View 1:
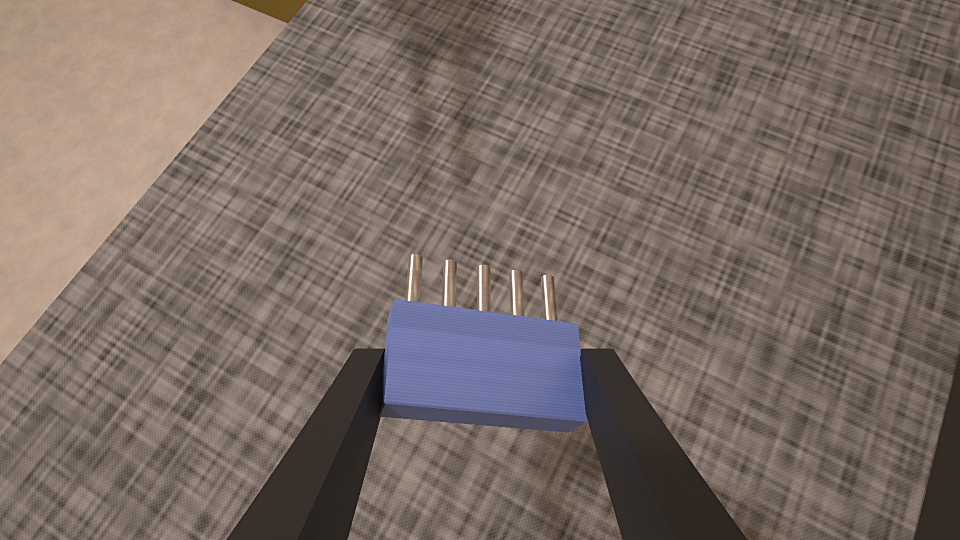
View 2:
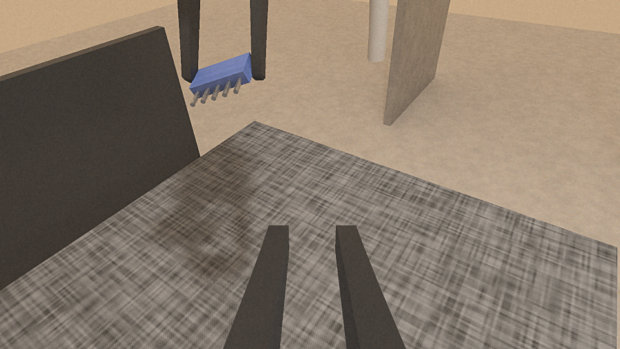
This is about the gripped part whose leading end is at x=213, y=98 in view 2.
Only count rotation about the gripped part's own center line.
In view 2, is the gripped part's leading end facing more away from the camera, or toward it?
toward
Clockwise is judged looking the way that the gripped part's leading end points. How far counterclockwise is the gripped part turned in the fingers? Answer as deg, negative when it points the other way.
-16
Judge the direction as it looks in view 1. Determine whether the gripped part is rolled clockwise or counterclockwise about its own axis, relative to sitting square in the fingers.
clockwise
